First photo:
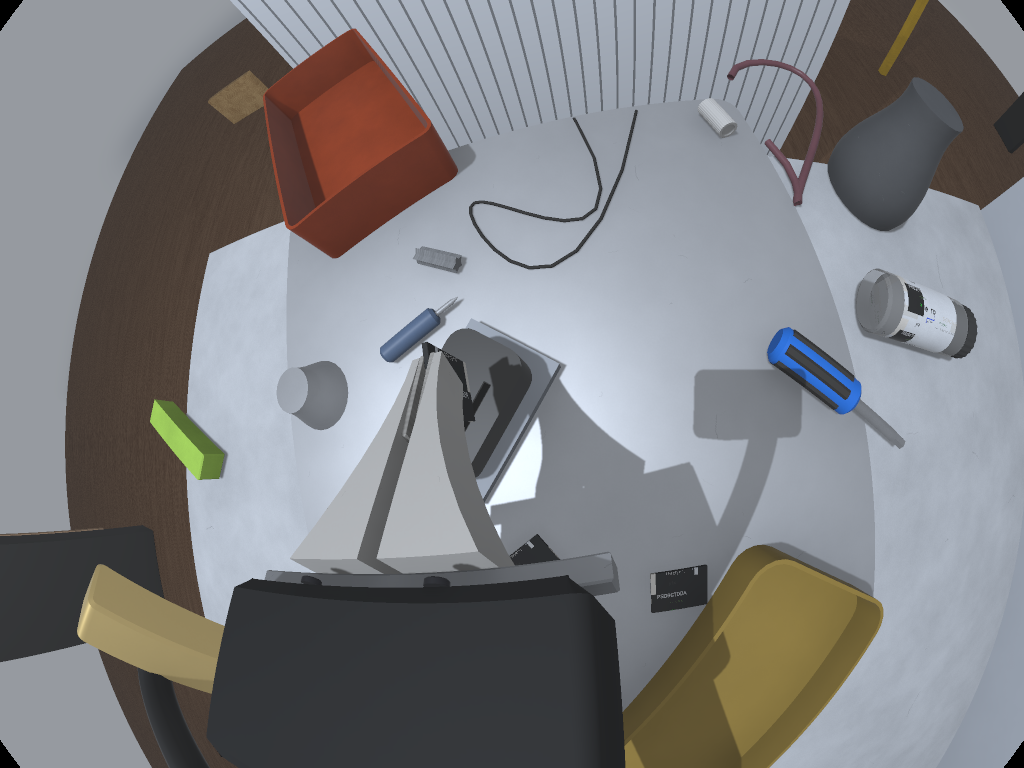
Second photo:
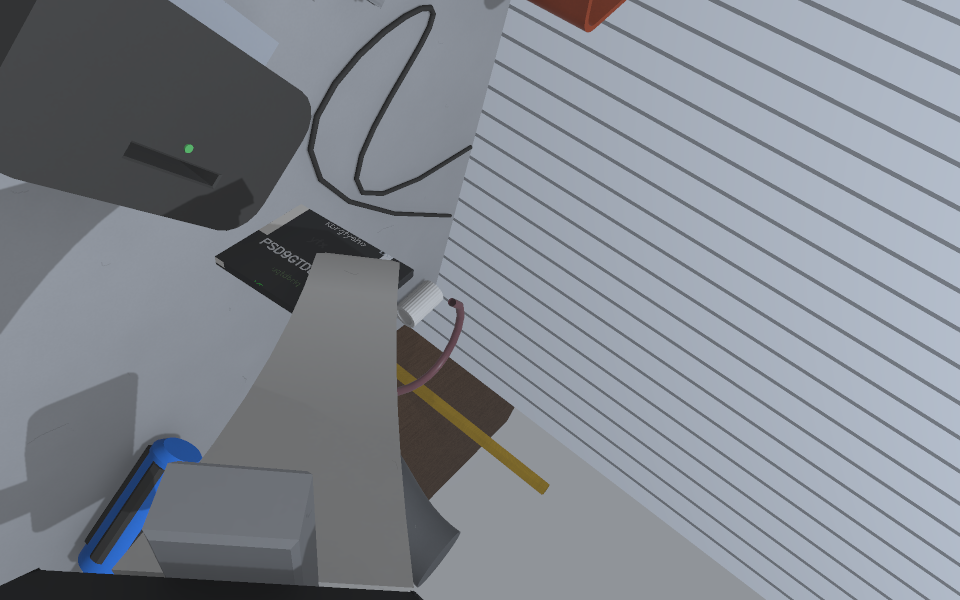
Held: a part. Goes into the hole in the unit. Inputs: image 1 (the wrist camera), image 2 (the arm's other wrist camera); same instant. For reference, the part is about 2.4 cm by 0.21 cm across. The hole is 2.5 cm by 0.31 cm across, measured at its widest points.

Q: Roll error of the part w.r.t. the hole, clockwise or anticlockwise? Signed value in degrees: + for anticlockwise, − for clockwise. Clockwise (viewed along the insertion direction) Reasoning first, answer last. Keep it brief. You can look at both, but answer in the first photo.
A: Across its leading end, its midline runs from (463, 363) to (473, 421)
Matched to the hole, that would run from (482, 365) to (453, 418)
So it's rolled about 42° anticlockwise
Answer: 42
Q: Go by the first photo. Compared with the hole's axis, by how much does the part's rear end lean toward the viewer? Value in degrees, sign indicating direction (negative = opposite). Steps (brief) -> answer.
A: Leading end at (468, 392)
10 mm back along its center line: (457, 388)
If it were straight, that would be at (459, 389)
The difference has a component of 2.4 px away from the viewer
At about 2.5 px/mm, that's 2.4 / 2.5 = 1.0 mm
Its rear end leans asin(1.0 / 10) = 6° that way, so its leading end points toward the viewer
Answer: -6
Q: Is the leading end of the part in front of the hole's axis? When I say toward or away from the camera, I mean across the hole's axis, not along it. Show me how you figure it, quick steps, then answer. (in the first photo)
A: The first photo: leading end at (468, 392), hole at (473, 408)
The second photo: leading end at (260, 232), hole at (176, 167)
Let g be the gap along the axis, d the offset away from the first photo's camera, and s the offset downward in the first photo
s ≈ -5.8 mm
In the first photo it looks 3.5 mm out along the axis: 0.31 g + 0.95 d + 0.05 s = 3.5
In the second photo it looks 20.2 mm out along the axis: 0.73 g - 0.32 d - 0.6 s = 20.2
Solving: g = 21.6 mm, d = -3.0 mm
Answer: yes
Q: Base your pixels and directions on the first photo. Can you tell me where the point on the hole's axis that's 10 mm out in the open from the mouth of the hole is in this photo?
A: (466, 406)
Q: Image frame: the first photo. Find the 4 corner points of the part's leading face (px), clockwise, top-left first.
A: (460, 364), (465, 363), (475, 421), (470, 422)
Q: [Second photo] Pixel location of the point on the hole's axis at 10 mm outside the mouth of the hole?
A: (207, 191)
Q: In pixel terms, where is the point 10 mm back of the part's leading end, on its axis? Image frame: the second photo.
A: (295, 253)
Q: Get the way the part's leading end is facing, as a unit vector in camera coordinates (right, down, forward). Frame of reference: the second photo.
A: [-0.83, -0.48, 0.29]
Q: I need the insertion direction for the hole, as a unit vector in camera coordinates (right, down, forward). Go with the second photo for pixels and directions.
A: [-0.78, -0.56, 0.28]
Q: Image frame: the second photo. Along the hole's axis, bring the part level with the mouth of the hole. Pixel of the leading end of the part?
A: (194, 180)
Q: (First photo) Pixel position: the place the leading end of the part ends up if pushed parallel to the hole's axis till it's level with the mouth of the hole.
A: (483, 397)
